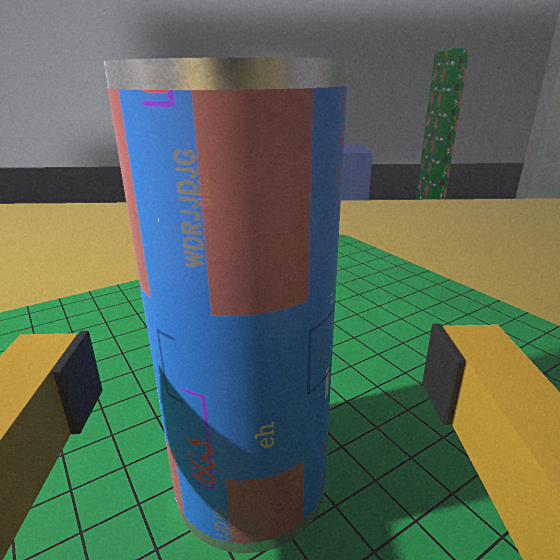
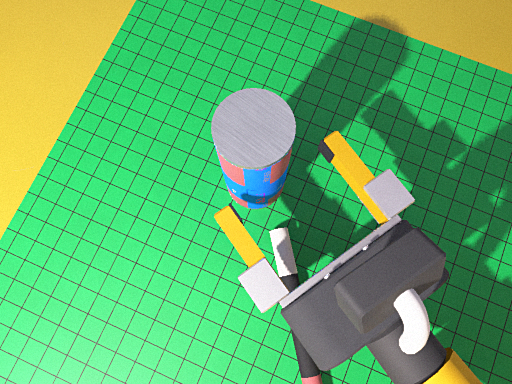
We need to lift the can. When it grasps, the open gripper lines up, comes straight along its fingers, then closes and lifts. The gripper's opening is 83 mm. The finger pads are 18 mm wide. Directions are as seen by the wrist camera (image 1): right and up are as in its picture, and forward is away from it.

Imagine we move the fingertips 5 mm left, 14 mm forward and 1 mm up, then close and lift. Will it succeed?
Yes

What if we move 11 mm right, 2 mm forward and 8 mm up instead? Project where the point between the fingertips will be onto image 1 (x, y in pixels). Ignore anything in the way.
(307, 324)

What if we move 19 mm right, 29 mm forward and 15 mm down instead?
(324, 388)
